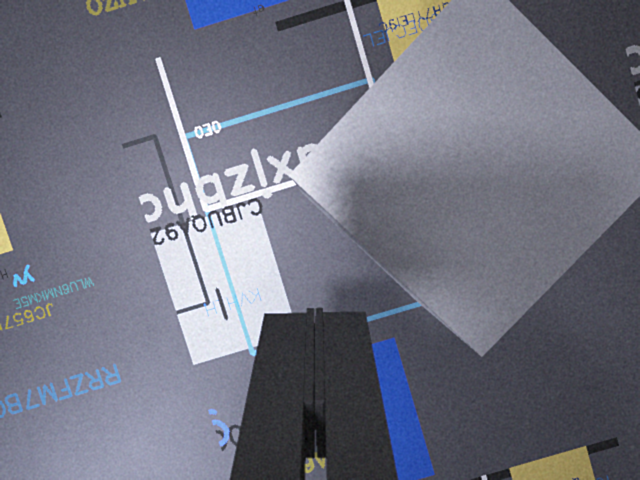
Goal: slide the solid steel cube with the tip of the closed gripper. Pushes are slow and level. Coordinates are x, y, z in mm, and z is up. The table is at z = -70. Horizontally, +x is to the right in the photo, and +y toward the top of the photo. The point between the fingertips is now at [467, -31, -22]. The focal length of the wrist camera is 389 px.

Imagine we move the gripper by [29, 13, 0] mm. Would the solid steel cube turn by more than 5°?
Yes
